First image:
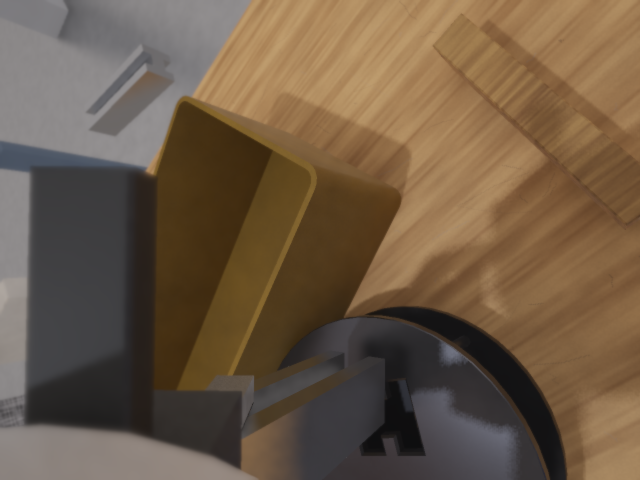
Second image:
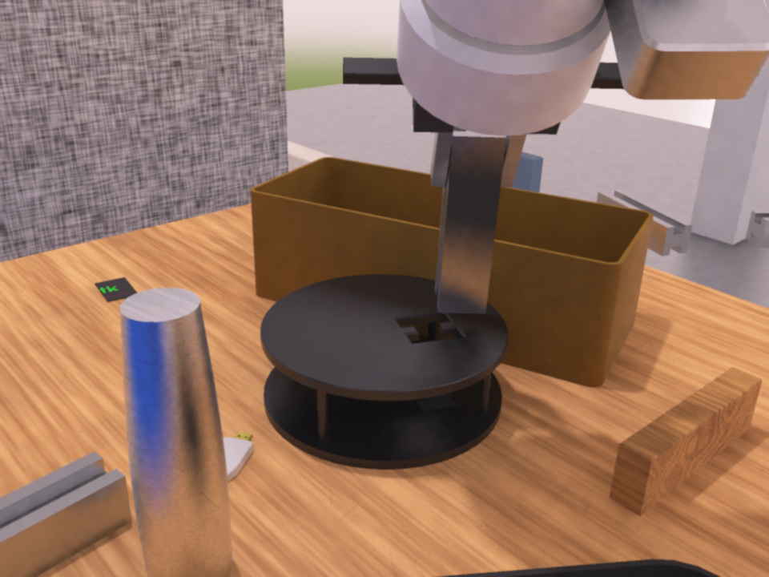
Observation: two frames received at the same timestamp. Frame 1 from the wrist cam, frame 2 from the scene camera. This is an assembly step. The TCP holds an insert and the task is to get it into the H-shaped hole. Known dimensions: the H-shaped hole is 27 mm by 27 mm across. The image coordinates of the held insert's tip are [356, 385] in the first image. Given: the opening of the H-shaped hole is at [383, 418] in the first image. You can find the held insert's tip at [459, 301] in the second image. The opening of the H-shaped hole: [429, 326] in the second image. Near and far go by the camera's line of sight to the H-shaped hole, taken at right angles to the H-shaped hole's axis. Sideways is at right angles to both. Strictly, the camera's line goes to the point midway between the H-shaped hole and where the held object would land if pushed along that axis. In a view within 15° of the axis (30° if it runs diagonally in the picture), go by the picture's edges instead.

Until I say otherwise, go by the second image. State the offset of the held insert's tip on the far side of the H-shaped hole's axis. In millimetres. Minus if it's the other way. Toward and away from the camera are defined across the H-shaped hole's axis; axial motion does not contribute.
7.3
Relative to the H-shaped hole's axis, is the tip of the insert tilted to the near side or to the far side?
far side
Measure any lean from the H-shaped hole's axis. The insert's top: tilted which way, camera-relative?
Toward the camera.
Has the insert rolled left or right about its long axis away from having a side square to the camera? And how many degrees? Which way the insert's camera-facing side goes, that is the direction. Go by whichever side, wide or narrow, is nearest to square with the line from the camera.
right, 8°
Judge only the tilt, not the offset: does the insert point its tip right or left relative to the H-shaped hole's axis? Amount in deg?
left, 1°
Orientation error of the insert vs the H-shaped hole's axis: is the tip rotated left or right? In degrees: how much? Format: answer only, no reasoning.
left, 1°
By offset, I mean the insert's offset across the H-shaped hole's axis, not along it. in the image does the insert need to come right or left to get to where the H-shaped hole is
left
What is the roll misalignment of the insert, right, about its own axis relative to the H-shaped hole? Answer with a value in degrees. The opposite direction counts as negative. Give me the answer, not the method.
-16
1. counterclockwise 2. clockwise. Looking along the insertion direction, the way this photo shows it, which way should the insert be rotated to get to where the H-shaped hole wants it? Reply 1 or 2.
1
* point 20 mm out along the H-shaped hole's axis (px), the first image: [358, 436]
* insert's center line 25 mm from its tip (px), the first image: [323, 404]
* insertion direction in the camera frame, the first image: [0.58, 0.02, 0.82]
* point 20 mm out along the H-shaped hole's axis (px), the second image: [431, 291]
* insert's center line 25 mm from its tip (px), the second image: [463, 257]
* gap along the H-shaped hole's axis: 12.2 mm
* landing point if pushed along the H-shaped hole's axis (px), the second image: [458, 322]
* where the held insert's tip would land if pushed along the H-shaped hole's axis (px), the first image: [370, 377]
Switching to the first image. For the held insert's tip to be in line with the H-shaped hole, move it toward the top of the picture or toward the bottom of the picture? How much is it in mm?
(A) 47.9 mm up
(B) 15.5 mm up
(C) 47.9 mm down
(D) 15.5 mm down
D
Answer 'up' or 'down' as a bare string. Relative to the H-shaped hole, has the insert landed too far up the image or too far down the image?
up
